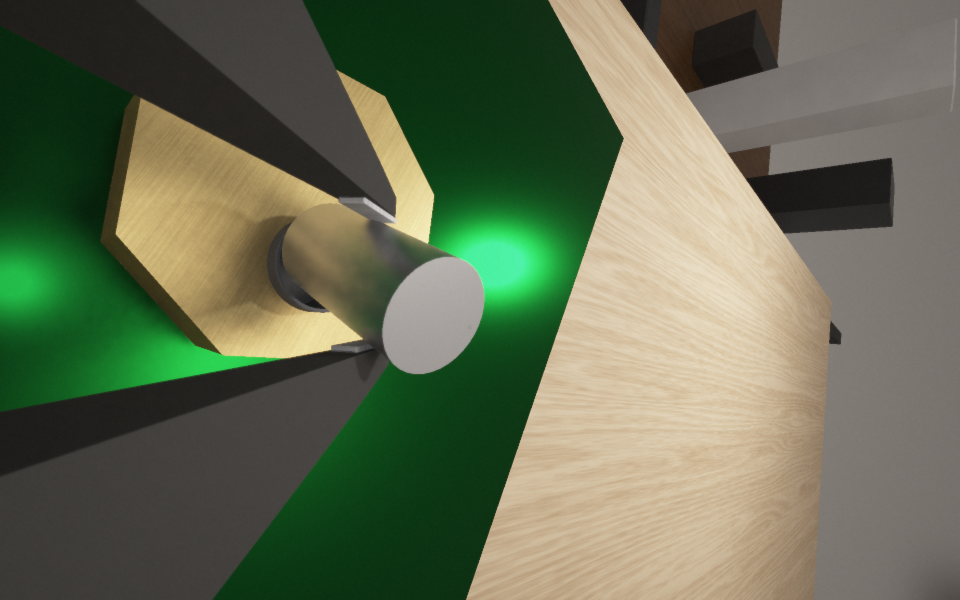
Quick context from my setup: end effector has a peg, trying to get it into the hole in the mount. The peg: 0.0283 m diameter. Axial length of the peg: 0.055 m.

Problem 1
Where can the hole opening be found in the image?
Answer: [324, 264]
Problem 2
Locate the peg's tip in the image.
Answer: [329, 249]
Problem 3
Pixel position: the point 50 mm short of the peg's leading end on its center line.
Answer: [425, 309]
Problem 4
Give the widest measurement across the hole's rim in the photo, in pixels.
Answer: 90 px
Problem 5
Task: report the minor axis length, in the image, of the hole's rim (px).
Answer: 83 px
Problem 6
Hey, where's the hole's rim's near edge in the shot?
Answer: [280, 268]
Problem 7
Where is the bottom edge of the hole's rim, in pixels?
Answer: [330, 308]
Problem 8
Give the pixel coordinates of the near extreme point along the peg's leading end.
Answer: [281, 252]
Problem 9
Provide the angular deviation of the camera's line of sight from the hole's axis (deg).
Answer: 27 degrees
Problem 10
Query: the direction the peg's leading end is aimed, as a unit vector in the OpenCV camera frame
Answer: [-0.66, -0.35, 0.66]
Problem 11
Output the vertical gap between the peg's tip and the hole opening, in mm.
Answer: 8 mm
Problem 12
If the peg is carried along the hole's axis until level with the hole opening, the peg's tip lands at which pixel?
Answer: [317, 250]
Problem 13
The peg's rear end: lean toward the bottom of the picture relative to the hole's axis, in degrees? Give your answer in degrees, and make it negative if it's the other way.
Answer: +19
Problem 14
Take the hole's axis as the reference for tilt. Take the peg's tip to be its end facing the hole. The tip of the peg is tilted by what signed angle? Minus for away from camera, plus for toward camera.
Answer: -4°
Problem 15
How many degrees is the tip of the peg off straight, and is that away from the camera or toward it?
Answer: 4°, away from the camera
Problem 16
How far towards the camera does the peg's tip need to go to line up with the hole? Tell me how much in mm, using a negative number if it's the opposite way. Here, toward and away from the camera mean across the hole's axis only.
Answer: -2
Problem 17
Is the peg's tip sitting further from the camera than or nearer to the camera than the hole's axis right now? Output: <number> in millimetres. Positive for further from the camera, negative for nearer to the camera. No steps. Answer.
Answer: -2
